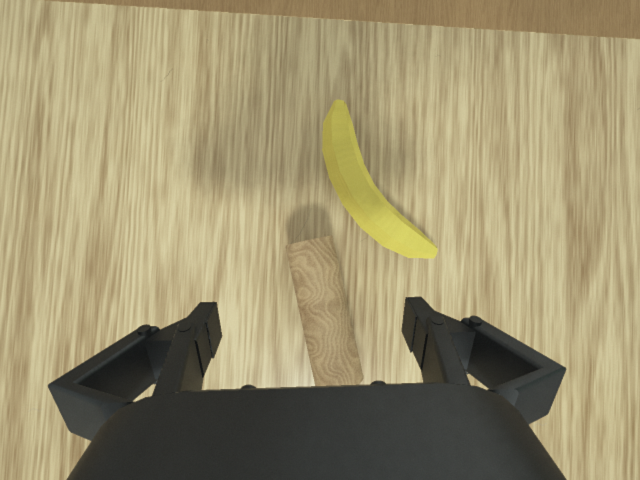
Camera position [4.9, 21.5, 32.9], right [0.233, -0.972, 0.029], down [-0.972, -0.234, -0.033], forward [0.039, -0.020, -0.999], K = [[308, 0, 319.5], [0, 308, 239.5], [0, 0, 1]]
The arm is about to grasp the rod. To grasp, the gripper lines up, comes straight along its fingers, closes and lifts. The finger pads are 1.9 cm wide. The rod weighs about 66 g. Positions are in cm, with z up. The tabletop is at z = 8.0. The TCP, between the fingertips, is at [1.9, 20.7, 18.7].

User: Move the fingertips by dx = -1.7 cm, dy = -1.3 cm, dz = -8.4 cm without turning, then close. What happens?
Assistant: It's held firmly, and lifts cleanly.

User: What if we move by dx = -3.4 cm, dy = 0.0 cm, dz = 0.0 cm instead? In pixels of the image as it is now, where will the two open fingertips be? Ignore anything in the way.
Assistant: [202, 394] and [387, 388]

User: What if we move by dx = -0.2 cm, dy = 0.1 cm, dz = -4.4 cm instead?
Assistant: [238, 305] and [378, 302]

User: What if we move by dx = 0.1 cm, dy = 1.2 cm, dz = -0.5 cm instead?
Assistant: [197, 308] and [375, 303]

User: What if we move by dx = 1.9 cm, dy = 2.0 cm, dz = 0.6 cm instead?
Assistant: [180, 269] and [372, 265]
